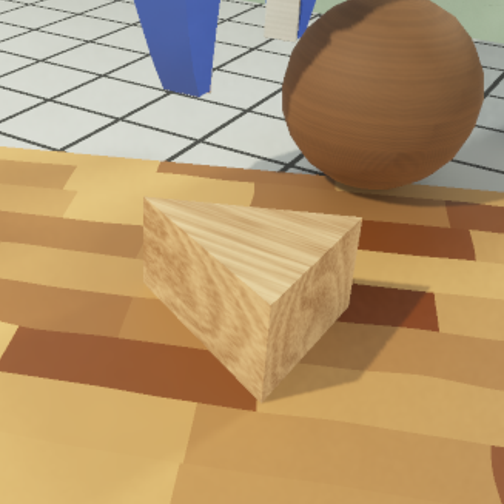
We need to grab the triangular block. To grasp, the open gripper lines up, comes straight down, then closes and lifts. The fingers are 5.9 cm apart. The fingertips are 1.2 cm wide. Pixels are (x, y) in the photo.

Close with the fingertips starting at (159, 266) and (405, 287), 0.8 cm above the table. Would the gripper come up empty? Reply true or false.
true
